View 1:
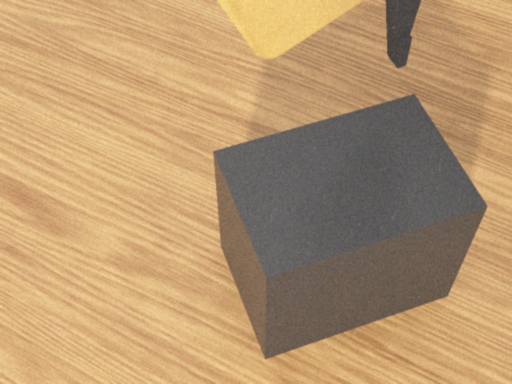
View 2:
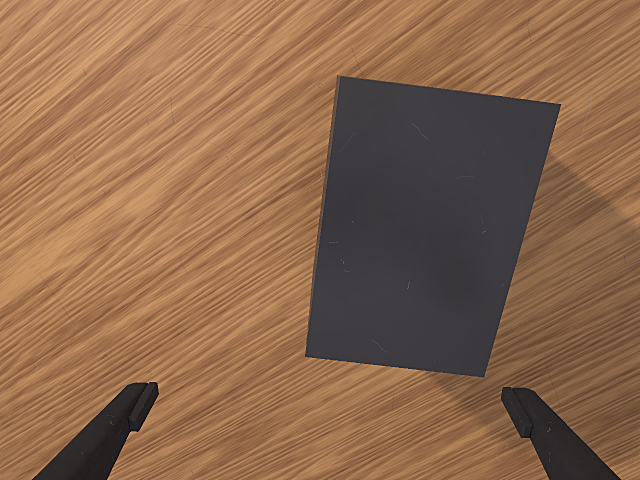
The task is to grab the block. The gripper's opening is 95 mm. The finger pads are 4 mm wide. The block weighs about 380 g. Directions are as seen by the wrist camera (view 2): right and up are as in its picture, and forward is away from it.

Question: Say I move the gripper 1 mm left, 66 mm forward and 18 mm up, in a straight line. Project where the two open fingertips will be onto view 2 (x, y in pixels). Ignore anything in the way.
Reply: [209, 294] and [436, 297]

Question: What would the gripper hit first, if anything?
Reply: The block

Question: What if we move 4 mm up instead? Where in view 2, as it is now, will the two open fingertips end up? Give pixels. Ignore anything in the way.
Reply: [158, 371] and [501, 376]

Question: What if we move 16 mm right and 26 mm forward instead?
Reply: [232, 362] and [516, 366]

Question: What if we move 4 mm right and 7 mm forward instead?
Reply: [179, 380] and [504, 384]
